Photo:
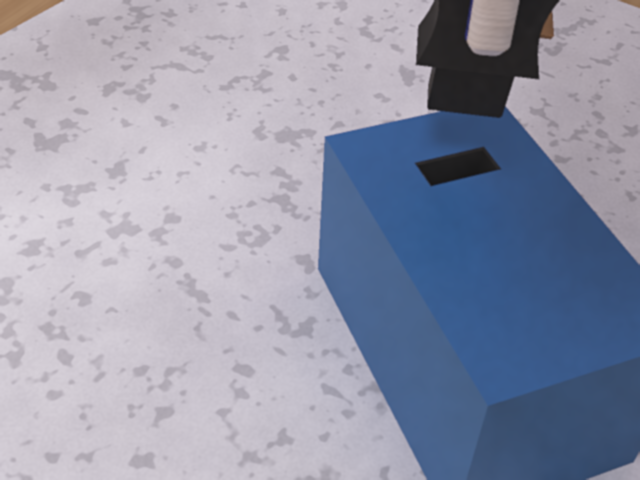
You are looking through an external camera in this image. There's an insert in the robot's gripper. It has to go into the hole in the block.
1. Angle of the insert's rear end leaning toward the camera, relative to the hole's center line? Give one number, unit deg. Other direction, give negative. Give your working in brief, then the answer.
Leading end at (464, 102)
10 mm back along its center line: (473, 68)
If it were straight, that would be at (471, 63)
The difference has a component of 4.1 px toward the camera
At about 2.82 px/mm, that's 4.1 / 2.82 = 1.5 mm
Its rear end leans asin(1.5 / 10) = 9° that way, so its leading end points away from the camera
So: 9
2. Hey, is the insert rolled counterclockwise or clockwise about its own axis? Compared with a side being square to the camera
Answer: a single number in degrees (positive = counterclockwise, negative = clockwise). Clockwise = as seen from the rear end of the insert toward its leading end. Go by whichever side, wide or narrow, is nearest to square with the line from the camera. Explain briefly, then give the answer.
Across its leading end, its midline runs from (428, 98) to (499, 107)
Square to the camera, that would run from (429, 94) to (498, 111)
So it's rolled about 10° counterclockwise
So: 10
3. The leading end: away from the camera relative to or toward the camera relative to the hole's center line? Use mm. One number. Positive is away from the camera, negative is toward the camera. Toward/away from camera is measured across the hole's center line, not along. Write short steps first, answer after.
Leading end at (464, 102), hole at (457, 165)
Gap along the axis ≈ 13.6 mm
Pushed straight in, it lands at (454, 152)
Its miss has a component of 12.8 px away from the camera
Scale that way ≈ 2.93 px/mm
Offset = 12.8 / 2.93 = 4.4 mm
So: 4.4
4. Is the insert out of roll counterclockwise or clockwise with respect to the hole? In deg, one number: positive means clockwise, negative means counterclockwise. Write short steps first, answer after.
Across its leading end, its midline runs from (428, 98) to (499, 107)
Matched to the hole, that would run from (431, 110) to (495, 95)
So it's rolled about 27° clockwise
So: 27
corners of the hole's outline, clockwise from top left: (417, 163), (483, 148), (498, 168), (431, 184)
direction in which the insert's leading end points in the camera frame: [-0.06, 0.58, 0.81]
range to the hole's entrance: 20.3 cm
